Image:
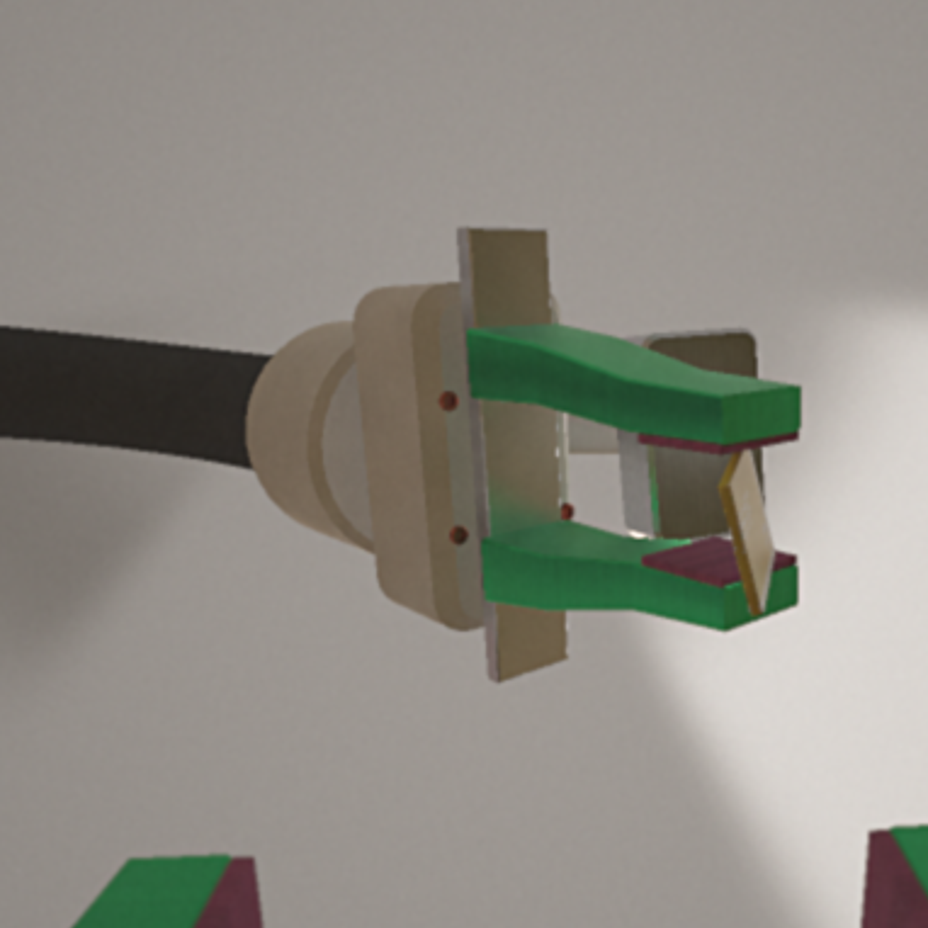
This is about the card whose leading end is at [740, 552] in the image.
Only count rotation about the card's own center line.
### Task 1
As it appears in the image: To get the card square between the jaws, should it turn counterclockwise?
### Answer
no

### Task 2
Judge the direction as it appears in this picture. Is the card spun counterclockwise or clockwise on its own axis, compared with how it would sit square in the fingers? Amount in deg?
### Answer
counterclockwise, 13°

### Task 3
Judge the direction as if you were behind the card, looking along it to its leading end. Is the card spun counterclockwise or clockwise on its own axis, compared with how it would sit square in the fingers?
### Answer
clockwise

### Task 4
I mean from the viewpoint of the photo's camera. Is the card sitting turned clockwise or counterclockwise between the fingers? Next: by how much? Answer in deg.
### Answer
counterclockwise, 13°
